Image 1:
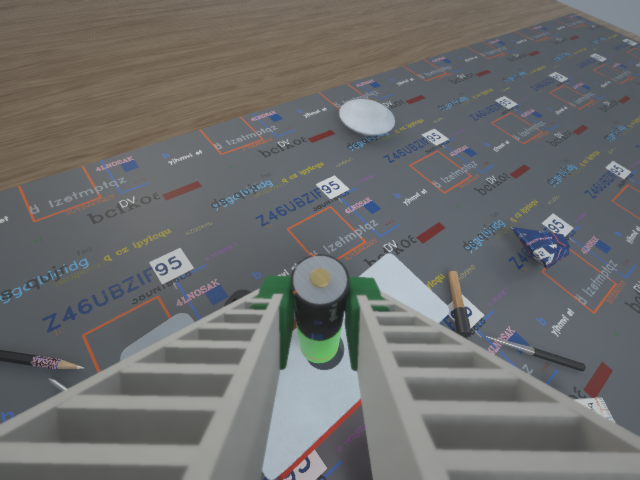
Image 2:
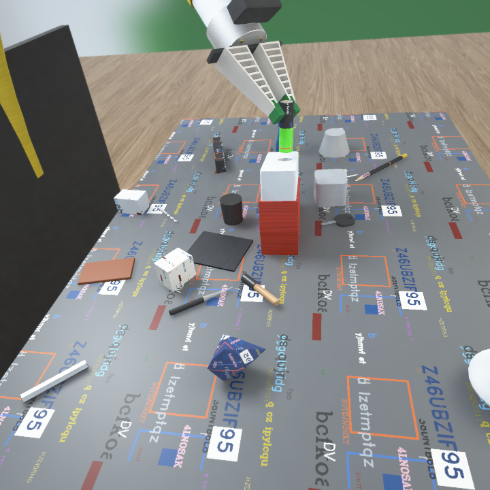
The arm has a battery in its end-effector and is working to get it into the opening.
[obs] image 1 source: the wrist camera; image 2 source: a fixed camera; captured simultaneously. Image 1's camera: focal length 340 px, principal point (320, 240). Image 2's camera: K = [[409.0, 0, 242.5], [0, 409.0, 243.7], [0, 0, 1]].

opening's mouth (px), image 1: (324, 348)
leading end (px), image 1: (319, 343)
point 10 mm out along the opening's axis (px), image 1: (323, 344)
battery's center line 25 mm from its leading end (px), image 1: (319, 324)
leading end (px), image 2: (285, 151)
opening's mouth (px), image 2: (284, 159)
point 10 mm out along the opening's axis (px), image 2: (284, 152)
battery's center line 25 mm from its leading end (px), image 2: (286, 132)
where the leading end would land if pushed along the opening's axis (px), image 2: (285, 159)
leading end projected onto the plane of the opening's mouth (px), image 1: (320, 347)
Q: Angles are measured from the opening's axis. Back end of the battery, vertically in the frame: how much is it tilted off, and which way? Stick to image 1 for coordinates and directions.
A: 6°, up
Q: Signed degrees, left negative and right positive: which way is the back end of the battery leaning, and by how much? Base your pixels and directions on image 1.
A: +4°
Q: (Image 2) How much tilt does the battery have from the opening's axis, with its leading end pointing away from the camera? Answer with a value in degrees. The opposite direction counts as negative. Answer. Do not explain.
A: 7
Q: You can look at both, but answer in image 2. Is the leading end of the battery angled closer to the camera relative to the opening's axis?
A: no
